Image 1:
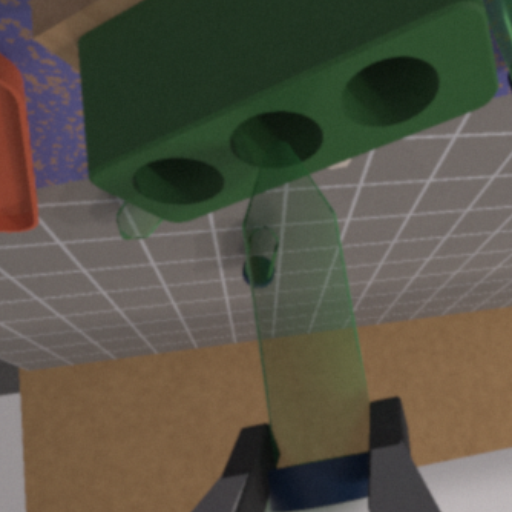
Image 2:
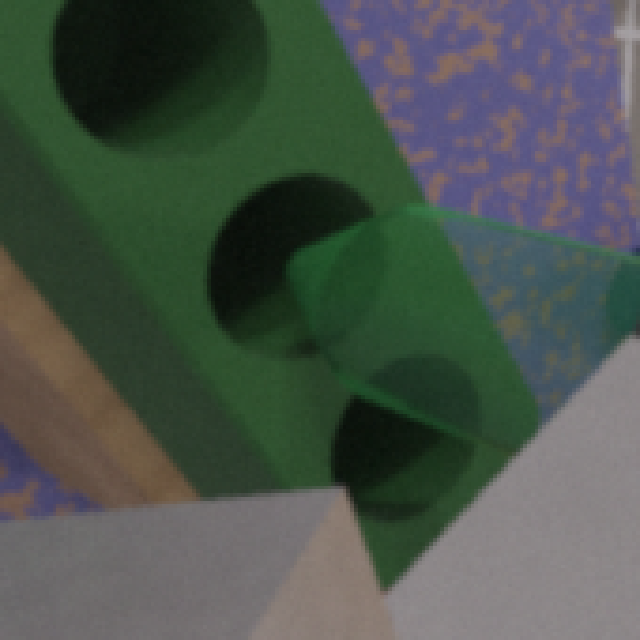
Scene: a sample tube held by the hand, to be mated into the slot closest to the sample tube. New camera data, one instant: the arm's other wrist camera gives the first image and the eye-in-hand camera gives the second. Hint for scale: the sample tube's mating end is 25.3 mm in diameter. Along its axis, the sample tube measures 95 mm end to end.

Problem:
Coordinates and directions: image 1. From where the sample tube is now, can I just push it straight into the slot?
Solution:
Yes. It's lined up and straight, so guide it straight in.
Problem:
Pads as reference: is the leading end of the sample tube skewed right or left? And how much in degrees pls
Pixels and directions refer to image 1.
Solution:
1° right
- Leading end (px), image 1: [278, 147]
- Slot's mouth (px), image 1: [277, 142]
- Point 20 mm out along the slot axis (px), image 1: [288, 207]
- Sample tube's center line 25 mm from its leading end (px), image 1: [291, 230]
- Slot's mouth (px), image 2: [301, 267]
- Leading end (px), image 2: [308, 270]
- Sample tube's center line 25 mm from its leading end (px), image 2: [421, 306]
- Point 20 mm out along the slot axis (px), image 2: [387, 295]
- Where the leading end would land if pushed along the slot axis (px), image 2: [301, 267]
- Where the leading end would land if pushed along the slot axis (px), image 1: [277, 142]
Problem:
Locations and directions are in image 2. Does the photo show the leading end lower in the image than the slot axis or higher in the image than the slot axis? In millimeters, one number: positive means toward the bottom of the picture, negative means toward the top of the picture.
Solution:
0.1
